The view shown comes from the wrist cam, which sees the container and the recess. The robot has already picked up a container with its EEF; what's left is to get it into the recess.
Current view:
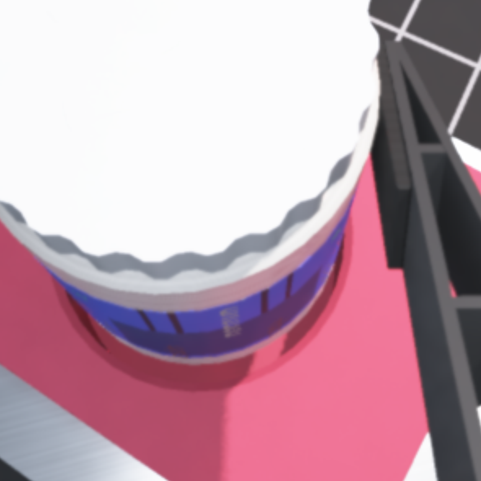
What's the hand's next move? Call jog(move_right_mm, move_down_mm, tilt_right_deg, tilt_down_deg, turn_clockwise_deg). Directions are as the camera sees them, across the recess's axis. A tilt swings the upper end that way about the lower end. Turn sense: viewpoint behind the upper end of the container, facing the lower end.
jog(-0.7, -0.4, 0, 0, 0)
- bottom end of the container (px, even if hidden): [200, 219]
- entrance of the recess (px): [200, 228]
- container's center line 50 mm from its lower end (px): [186, 153]
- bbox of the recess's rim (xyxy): [55, 95, 343, 381]
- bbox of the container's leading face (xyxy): [71, 99, 329, 355]
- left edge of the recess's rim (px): [56, 229]
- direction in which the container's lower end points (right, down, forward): [0.01, 0.44, 0.90]
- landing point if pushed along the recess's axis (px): [203, 230]
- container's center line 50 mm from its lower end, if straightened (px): [186, 153]
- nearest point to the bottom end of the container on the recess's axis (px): [197, 218]
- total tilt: 0 degrees
